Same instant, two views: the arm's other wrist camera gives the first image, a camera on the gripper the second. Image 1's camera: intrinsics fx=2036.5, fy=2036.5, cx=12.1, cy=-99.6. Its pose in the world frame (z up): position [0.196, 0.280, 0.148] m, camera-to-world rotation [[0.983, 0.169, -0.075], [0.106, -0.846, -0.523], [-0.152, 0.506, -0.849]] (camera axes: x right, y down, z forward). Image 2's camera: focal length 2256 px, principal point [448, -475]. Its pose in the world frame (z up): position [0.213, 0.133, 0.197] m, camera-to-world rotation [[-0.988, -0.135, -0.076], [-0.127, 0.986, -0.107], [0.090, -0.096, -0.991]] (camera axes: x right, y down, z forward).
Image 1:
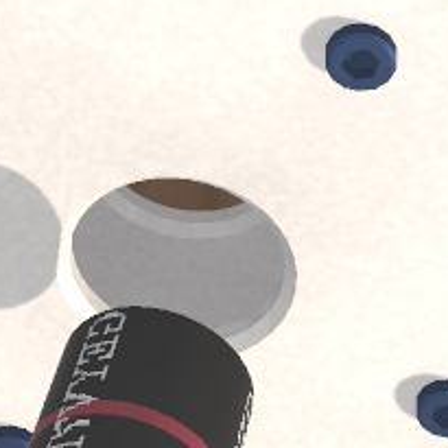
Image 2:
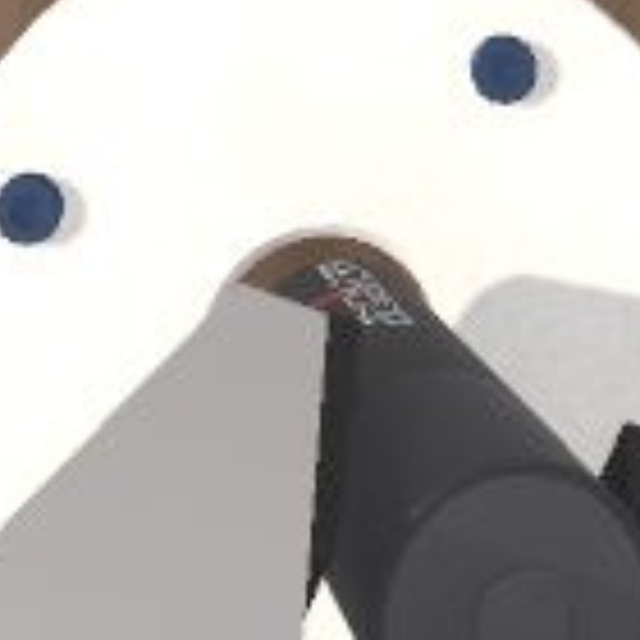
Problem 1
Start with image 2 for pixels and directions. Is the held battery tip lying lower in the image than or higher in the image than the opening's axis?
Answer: Higher
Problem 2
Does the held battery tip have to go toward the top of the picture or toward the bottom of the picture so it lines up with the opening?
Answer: Down
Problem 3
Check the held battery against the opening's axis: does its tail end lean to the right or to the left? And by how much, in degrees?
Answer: Right, 7.5 degrees
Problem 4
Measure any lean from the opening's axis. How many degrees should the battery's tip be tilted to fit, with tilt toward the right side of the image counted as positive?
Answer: 7.5°
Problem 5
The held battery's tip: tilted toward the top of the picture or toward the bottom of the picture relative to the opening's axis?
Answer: Down
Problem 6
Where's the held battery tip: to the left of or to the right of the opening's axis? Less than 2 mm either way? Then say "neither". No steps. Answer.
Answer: neither
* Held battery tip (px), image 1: [158, 376]
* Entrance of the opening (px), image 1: [175, 271]
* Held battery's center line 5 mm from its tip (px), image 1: [143, 426]
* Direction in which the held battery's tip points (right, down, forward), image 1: [0.28, -0.52, 0.81]
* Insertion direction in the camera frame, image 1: [0.15, -0.51, 0.85]
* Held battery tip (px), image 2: [336, 366]
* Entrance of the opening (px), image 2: [326, 355]
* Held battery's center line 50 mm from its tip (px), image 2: [518, 618]
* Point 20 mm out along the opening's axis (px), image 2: [337, 439]
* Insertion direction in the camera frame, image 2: [-0.09, 0.10, 0.99]
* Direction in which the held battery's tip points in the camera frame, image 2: [-0.22, 0.12, 0.97]
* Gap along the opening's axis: 10 mm
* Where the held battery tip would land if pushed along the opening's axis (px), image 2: [331, 330]
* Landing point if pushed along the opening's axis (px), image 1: [169, 289]
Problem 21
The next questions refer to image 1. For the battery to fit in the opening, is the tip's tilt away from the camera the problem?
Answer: No
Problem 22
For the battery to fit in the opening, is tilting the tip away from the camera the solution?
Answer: Yes
